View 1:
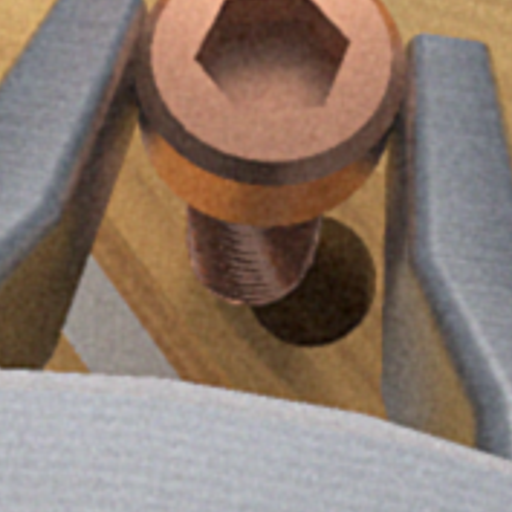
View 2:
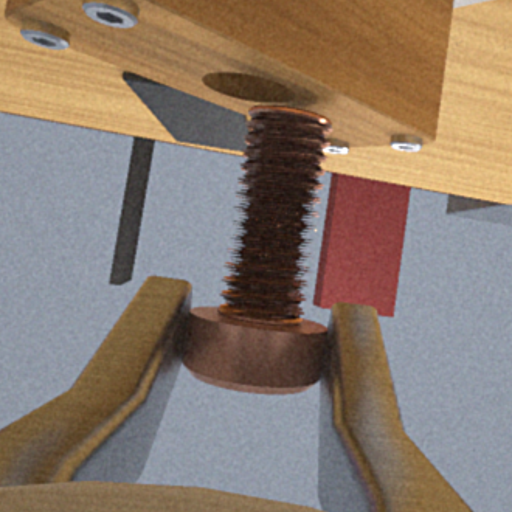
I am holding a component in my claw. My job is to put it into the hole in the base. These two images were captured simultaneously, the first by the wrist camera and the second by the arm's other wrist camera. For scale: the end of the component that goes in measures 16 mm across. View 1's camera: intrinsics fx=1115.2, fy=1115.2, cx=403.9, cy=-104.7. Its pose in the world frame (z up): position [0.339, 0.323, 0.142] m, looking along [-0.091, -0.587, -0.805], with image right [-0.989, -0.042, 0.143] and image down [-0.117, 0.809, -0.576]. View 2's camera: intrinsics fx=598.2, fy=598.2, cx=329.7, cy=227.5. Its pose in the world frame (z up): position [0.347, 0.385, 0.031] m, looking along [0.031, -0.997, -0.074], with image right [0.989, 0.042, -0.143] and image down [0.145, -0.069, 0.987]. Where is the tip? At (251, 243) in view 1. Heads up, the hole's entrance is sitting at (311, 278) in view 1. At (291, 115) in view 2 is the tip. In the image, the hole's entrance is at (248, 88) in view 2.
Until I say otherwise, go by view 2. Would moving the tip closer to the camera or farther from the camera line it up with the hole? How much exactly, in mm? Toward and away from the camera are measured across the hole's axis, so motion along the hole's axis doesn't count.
1.9 mm closer
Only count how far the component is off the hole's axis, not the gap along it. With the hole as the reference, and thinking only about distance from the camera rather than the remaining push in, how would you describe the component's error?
Further from the camera than the target
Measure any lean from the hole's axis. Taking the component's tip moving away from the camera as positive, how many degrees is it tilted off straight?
-3°
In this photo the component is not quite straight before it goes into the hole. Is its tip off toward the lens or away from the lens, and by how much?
Toward the lens, 3°
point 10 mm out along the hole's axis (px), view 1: (317, 253)
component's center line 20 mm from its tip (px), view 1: (258, 176)
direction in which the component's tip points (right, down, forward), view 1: [-0.15, 0.61, 0.78]
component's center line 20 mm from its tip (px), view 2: (274, 224)
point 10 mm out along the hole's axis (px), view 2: (240, 144)
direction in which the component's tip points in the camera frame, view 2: [0.15, -0.99, 0.03]
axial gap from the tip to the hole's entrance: 2.9 mm
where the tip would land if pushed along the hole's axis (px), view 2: (293, 99)
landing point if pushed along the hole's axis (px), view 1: (250, 251)
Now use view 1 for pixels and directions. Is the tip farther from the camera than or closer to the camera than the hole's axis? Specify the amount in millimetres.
2.2 mm farther
